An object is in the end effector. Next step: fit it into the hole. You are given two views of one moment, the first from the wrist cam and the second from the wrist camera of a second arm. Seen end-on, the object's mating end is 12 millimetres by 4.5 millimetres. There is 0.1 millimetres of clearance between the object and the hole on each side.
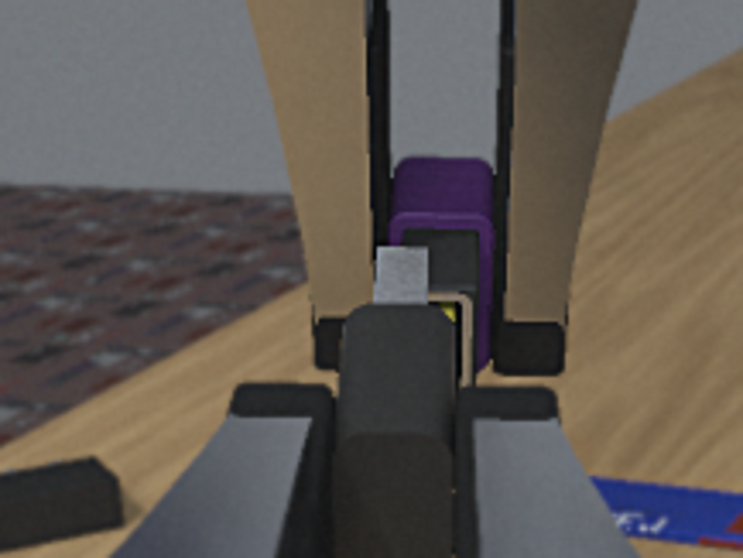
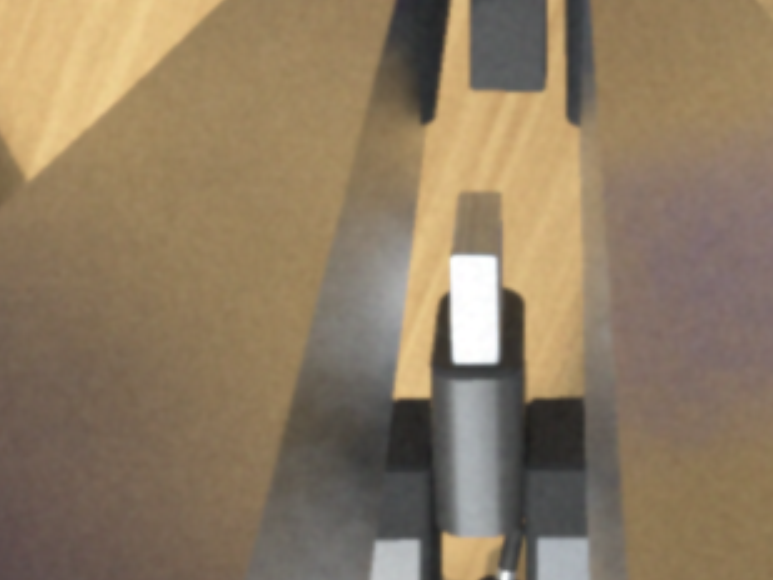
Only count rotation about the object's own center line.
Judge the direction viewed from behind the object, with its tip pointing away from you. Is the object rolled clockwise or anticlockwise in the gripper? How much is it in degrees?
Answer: 0°

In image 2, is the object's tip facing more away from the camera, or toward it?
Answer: toward

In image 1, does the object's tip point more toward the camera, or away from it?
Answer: away
